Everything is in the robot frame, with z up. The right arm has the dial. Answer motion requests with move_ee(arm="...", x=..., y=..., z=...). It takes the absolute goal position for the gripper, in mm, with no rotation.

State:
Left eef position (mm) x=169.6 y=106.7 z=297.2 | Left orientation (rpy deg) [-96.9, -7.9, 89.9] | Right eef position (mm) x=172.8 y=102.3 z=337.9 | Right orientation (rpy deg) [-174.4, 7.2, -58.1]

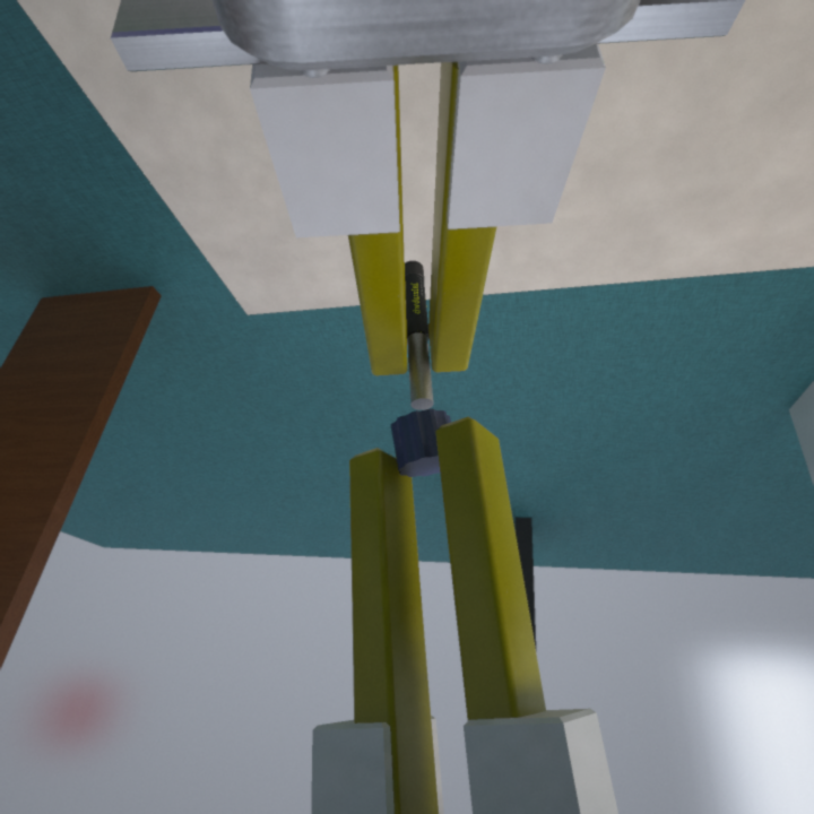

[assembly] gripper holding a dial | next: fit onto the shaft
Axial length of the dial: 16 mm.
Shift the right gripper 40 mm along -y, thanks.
move_ee(arm="right", x=172.8, y=62.3, z=337.9)
